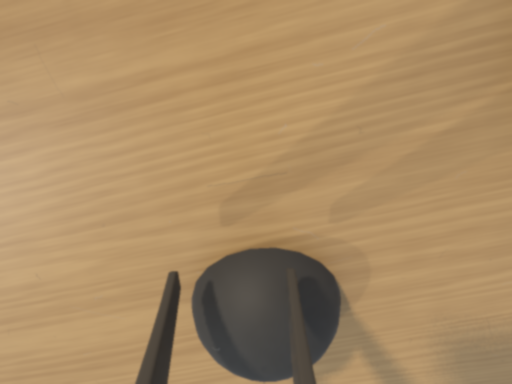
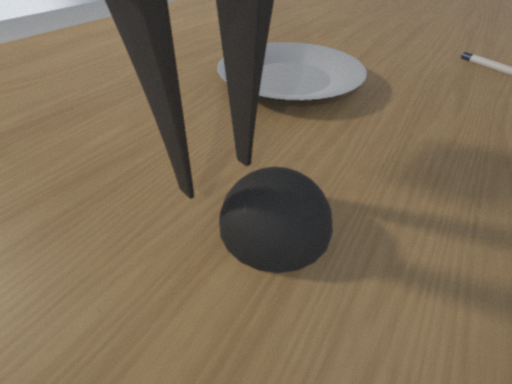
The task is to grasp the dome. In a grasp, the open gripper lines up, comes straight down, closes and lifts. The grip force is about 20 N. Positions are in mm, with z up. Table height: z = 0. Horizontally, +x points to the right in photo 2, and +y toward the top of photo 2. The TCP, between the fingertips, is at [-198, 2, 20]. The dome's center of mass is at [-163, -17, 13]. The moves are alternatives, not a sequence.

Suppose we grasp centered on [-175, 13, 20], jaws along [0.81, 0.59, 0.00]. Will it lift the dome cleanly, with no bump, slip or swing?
No

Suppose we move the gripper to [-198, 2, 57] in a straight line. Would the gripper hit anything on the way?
No.
